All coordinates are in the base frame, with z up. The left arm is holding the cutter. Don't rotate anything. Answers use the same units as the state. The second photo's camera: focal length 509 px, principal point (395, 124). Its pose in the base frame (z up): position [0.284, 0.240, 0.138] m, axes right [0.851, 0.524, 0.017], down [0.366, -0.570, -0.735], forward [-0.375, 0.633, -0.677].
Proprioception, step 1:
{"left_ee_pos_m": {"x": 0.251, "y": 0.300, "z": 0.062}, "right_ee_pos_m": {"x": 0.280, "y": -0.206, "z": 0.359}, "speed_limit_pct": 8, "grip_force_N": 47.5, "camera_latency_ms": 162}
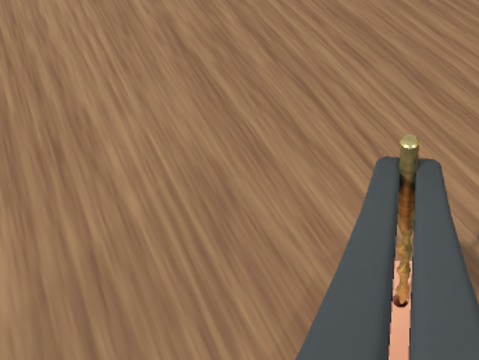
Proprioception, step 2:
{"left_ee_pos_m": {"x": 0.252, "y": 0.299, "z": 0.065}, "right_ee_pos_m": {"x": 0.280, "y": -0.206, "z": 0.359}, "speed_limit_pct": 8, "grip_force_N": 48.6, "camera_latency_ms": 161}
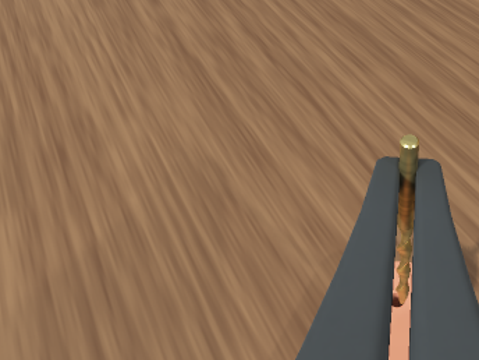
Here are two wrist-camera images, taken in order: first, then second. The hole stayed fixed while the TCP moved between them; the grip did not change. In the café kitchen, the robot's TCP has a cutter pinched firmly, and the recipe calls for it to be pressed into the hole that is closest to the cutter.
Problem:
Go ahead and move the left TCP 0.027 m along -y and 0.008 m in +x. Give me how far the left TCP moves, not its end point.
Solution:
{"x": 0.008, "y": -0.027, "z": 0.000}

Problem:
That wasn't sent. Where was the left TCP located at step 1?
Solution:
{"x": 0.251, "y": 0.300, "z": 0.062}
